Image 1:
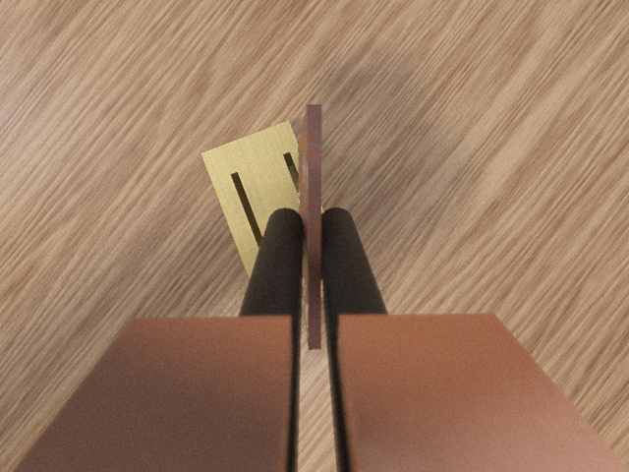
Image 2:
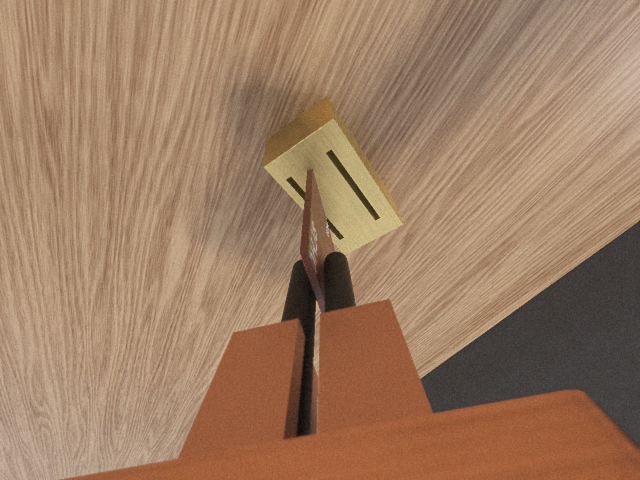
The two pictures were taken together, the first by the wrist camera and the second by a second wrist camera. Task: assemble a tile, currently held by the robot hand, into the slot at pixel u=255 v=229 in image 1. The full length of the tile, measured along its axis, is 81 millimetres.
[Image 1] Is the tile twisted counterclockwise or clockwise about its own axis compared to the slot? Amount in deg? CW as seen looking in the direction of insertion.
Clockwise, 20.4 degrees
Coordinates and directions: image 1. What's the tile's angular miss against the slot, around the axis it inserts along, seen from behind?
20.4 degrees clockwise
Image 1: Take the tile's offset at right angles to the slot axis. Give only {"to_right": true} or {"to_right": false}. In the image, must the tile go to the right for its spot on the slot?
{"to_right": false}
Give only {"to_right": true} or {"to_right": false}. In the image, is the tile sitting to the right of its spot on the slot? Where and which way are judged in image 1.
{"to_right": true}
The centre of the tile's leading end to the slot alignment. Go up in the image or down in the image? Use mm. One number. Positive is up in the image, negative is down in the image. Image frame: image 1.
-9.7
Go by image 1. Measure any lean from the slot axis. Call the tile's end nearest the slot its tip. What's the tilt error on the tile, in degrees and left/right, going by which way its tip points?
3.3° left
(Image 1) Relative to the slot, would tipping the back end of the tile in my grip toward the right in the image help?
No
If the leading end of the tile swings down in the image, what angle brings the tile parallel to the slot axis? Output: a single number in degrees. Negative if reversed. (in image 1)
8.5
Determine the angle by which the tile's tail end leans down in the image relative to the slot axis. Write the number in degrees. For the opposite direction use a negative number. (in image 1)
8.5
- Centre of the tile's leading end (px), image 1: [302, 210]
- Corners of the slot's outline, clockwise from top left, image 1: [230, 174], [237, 171], [280, 284], [273, 287]
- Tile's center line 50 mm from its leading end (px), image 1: [307, 221]
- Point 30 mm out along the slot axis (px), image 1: [243, 228]
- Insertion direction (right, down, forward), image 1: [-0.01, -0.01, 1.00]
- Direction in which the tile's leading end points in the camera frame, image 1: [-0.07, -0.16, 0.98]
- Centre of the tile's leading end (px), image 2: [322, 213]
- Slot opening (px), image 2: [355, 188]
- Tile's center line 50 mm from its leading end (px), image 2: [322, 263]
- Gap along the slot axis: 4.8 mm
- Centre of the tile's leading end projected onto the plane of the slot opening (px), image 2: [321, 209]
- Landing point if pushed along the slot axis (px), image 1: [302, 210]
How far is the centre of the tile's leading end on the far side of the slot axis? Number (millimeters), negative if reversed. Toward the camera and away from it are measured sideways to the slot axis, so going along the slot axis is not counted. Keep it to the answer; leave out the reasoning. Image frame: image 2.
9.9
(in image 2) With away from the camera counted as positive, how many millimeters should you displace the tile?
-9.9 mm
